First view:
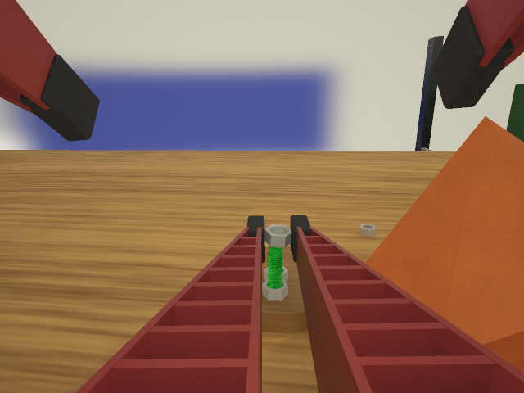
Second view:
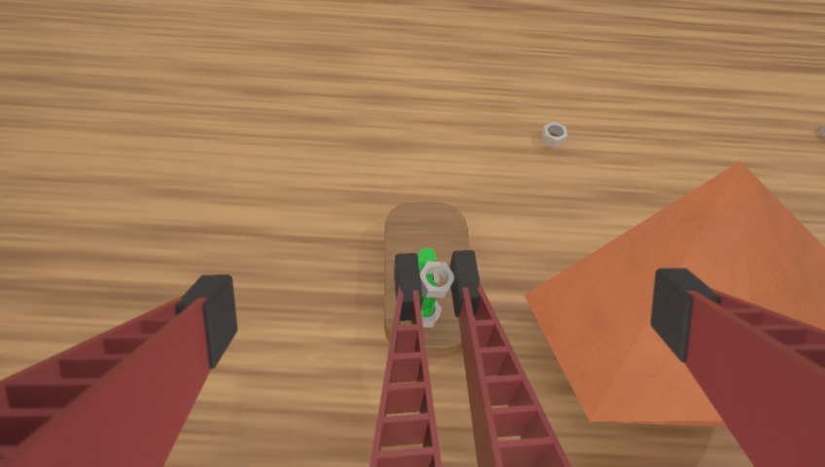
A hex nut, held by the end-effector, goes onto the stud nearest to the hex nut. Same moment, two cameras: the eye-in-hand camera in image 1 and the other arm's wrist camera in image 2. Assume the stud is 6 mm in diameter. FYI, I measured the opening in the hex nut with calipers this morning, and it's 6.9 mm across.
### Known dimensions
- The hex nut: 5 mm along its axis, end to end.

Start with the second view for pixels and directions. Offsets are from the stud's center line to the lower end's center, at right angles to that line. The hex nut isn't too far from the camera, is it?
No, it isn't.

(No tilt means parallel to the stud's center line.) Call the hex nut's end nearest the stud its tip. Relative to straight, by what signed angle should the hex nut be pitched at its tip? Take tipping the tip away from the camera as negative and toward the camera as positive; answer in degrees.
+4°

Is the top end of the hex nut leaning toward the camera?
Yes

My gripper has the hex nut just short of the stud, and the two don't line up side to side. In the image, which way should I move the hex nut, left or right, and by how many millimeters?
Left, 2 mm

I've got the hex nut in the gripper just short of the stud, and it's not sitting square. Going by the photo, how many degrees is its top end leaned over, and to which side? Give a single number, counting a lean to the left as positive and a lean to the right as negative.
-5°

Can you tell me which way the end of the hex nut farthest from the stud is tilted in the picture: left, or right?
Right
